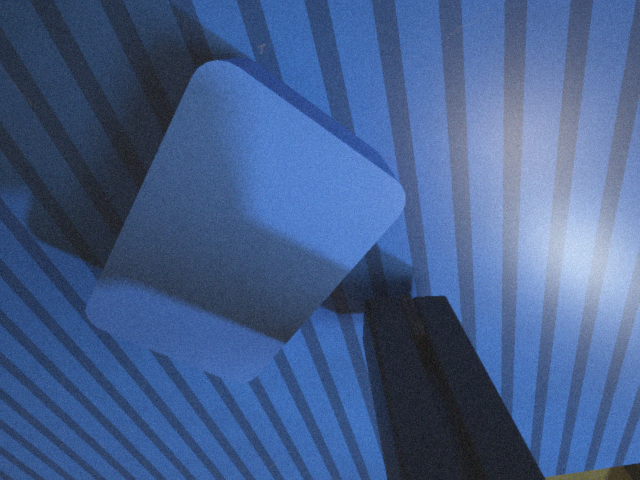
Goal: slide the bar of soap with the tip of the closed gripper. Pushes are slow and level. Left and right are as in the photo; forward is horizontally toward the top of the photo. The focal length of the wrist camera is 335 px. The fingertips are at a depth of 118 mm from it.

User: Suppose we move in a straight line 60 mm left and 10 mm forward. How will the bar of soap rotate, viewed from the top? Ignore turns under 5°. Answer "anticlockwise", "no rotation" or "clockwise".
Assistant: clockwise
